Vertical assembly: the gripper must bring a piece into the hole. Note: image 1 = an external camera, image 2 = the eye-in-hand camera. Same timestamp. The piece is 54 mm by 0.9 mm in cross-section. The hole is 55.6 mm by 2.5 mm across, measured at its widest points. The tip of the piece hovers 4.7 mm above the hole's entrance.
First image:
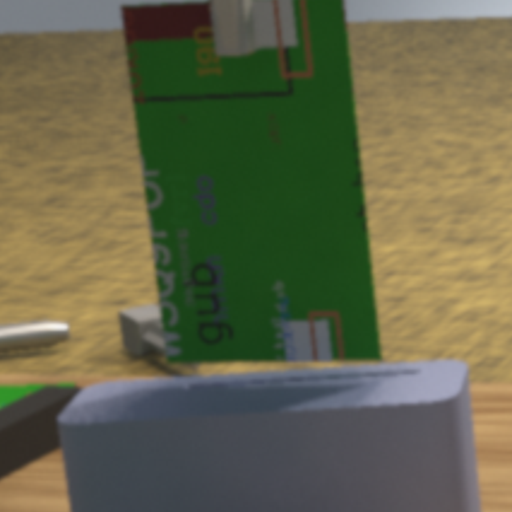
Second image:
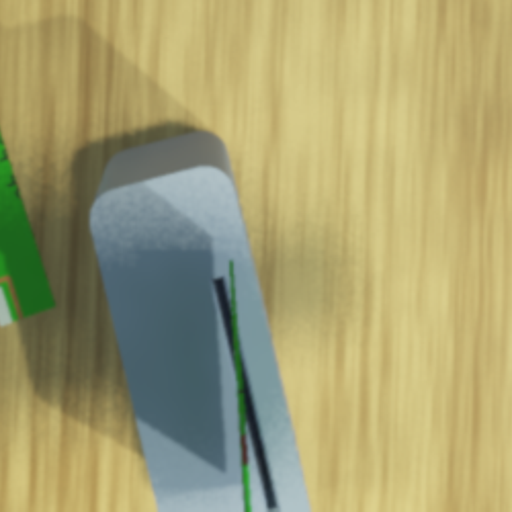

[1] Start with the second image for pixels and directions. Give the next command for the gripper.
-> Turn the piece 10 degrees counterclockwise, as seen from its tail end. Shift the piece 1.2 mm right and 6.4 mm away from the camera. Then guide it straight in.
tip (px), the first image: x=273, y=362
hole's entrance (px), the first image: x=302, y=378
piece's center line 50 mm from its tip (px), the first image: x=248, y=154
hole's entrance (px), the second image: x=245, y=394
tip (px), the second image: x=237, y=377
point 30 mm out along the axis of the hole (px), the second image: x=253, y=464
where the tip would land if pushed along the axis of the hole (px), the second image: x=236, y=368
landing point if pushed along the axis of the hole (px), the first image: x=275, y=381
